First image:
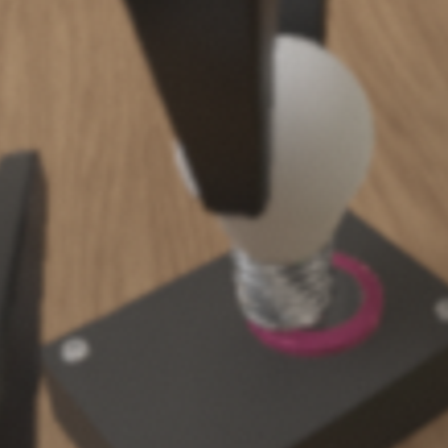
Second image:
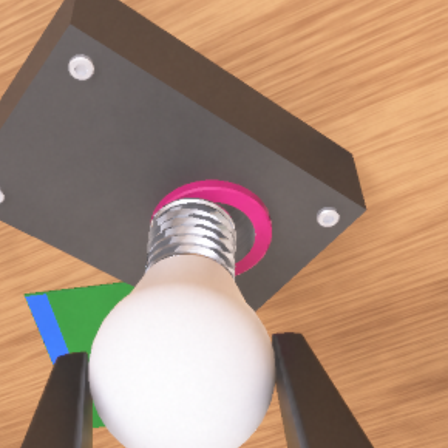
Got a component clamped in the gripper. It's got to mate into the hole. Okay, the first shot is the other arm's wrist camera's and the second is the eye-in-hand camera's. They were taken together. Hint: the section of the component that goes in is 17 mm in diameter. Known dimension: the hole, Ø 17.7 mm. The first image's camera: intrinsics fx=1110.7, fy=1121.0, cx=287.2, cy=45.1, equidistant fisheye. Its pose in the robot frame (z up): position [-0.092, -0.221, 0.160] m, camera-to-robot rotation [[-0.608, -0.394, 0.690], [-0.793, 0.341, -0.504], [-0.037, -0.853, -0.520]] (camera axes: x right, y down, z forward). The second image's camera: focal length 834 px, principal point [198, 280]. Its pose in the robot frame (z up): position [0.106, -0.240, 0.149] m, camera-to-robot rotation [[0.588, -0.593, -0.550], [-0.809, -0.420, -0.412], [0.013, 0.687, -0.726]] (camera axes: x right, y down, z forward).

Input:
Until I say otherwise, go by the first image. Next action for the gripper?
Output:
Swing the component's back end 3° away from the camera, pivoting on its leading end. Shift the component 5 mm right and 2 mm away from the camera. Then push it straight in.
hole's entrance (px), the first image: [313, 296]
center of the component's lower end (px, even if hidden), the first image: [286, 296]
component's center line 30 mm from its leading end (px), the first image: [276, 166]
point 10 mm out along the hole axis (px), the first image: [312, 254]
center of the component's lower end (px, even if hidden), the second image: [193, 229]
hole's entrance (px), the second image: [211, 237]
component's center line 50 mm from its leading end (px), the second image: [176, 441]
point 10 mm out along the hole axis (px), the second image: [212, 271]
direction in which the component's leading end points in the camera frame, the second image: [0.05, -0.69, 0.72]
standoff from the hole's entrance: 2 mm
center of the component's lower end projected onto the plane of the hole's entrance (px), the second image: [193, 222]
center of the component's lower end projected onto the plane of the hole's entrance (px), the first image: [287, 305]
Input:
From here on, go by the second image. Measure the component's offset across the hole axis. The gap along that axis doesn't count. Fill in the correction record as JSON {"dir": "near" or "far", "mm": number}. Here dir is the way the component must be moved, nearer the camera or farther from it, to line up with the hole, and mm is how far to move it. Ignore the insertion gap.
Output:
{"dir": "far", "mm": 4}
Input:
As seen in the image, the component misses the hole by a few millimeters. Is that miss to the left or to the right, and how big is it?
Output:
To the left, 3 mm
